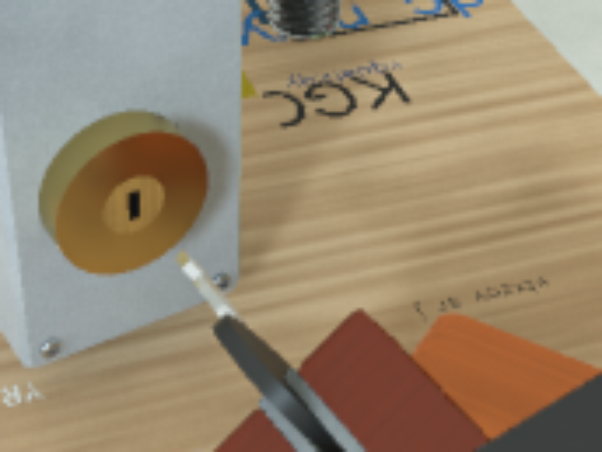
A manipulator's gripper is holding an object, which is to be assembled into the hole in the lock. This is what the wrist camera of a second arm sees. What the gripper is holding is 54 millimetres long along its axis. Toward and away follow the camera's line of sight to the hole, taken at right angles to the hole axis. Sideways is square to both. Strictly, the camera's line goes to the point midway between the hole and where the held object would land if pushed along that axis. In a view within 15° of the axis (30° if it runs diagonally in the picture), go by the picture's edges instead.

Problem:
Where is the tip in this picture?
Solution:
[182, 256]
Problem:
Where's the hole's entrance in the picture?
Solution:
[133, 205]
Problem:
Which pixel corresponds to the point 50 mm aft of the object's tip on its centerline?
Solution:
[320, 429]
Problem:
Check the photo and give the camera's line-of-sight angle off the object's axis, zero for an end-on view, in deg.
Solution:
39°
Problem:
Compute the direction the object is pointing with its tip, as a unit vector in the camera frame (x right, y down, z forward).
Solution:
[-0.43, -0.44, 0.79]
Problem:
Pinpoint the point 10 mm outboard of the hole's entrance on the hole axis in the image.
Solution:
[160, 236]
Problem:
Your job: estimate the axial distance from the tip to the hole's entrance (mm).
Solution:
16.3 mm
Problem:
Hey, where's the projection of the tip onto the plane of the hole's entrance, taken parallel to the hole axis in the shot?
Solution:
[139, 204]
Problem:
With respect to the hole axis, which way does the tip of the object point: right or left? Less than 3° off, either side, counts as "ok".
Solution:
ok
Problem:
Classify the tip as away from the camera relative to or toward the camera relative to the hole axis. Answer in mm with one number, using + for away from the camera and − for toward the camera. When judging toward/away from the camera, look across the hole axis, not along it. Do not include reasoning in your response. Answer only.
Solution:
0.7
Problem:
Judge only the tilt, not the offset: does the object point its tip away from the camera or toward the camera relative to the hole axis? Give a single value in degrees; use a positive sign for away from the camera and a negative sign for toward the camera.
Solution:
9
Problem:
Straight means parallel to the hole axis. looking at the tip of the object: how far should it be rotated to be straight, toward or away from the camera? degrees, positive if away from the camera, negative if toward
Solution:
-9°
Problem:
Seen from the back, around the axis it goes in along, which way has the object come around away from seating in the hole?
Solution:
Counterclockwise
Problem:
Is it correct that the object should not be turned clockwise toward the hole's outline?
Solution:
No
